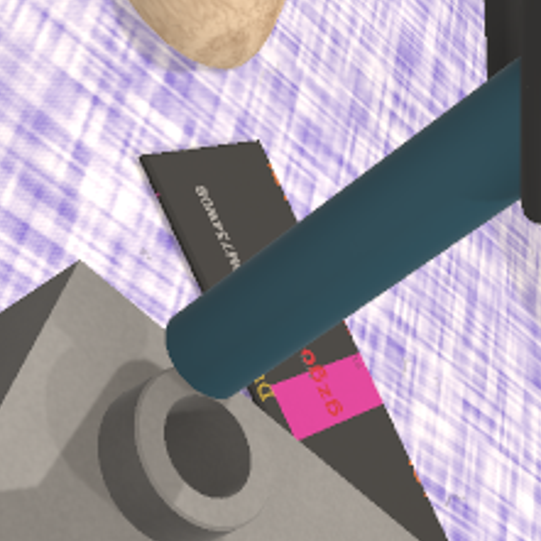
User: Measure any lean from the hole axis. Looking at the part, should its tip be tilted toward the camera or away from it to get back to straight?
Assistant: away
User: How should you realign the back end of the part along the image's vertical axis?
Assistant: Tilt it down
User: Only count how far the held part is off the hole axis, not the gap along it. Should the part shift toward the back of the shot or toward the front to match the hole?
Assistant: Toward the front
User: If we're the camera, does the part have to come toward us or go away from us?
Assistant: toward us
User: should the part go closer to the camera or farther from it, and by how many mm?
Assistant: closer to the camera, 6.3 mm
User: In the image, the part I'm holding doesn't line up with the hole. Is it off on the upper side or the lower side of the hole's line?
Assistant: upper
